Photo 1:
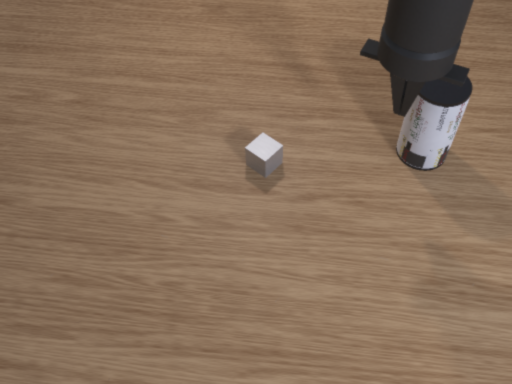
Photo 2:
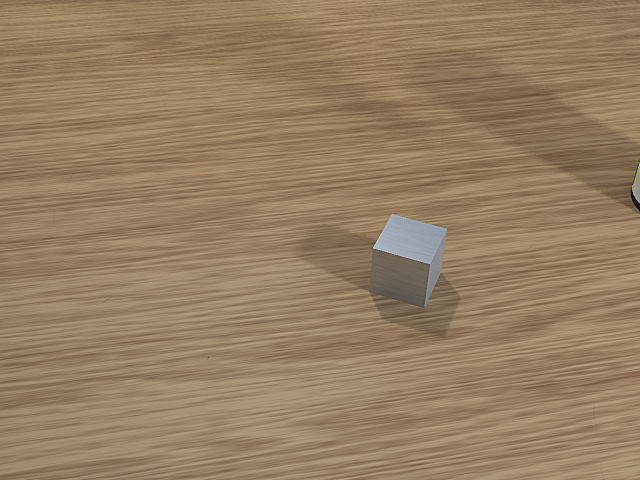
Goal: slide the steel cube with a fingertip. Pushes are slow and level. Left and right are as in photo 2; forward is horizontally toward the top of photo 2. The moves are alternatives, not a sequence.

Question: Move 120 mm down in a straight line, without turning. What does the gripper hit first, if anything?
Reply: The can

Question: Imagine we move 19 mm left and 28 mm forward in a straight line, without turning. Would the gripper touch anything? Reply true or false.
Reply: false

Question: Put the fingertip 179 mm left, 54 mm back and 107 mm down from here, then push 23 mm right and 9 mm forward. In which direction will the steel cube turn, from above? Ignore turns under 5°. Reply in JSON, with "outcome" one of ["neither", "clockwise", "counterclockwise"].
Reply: {"outcome": "counterclockwise"}

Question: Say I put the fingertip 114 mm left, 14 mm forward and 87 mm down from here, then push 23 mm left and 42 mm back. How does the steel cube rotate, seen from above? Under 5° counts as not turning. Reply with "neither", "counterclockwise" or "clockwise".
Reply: clockwise

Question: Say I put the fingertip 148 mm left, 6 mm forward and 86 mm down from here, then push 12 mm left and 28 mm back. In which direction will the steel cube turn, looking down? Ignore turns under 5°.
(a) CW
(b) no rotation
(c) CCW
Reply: c

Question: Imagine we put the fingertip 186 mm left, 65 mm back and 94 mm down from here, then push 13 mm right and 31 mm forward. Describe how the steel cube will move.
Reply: It slides, and turns clockwise by about 20° (seen from above).

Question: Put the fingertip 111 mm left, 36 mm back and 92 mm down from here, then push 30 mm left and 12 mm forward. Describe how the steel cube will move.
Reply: It slides, and turns counterclockwise by about 25° (seen from above).

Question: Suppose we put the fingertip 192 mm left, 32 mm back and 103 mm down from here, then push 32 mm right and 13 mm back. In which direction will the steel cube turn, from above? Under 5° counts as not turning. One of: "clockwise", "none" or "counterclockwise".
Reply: counterclockwise
